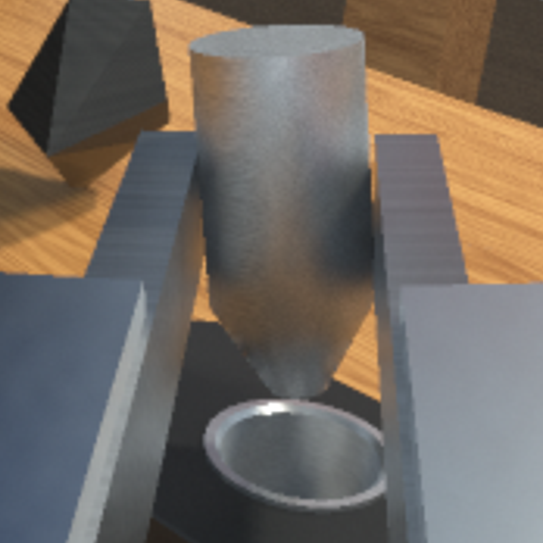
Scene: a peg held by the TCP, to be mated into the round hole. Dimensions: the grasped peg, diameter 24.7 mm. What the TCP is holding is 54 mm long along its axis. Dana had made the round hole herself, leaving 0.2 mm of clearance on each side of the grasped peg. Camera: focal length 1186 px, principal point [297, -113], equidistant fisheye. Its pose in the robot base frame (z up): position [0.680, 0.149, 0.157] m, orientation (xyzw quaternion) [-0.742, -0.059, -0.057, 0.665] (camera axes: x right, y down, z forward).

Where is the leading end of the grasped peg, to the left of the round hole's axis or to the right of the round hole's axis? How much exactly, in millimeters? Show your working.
Lower end at [298, 385], round hole at [302, 449]
Gap along the axis ≈ 11.1 mm
Pushed straight in, it lands at [286, 444]
Its miss has a component of 16.2 px to the left
Scale that way ≈ 6.48 px/mm
Offset = 16.2 / 6.48 = 2.5 mm
So: Left, 2.5 mm

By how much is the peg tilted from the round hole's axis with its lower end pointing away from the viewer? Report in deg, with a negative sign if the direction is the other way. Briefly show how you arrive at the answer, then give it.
If it were straight, the peg would be seen about 60° from end-on
It's seen about 63° from end-on
Its back end leans 63 - 60 = 3° away from the viewer, so its lower end points toward the viewer
So: -3

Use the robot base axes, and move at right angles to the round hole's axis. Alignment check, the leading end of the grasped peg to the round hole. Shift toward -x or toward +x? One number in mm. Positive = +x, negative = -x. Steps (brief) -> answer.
Move to the right ≈ 2.5 mm, along [1.00, -0.09, 0.00]
Move away from the viewer ≈ -0.8 mm, along [0.09, 1.00, 0.00]
x: 2.5 × 1.0 + -0.8 × 0.09 = 2.4 mm
So: 2.4

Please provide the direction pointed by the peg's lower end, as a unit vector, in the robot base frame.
[0.22, -0.05, -0.97]

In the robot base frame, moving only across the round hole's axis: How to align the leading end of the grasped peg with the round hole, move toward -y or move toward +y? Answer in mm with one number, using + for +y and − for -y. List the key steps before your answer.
Move to the right ≈ 2.5 mm, along [1.00, -0.09, 0.00]
Move away from the viewer ≈ -0.8 mm, along [0.09, 1.00, 0.00]
y: 2.5 × -0.09 + -0.8 × 1.0 = -1.0 mm
So: -1.0

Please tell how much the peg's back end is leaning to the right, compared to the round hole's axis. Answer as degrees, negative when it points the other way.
-13

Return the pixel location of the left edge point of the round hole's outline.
[222, 434]

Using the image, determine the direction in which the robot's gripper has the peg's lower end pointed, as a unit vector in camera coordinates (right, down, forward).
[0.06, 1.00, 0.06]

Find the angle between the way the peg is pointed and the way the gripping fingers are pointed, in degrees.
98 degrees
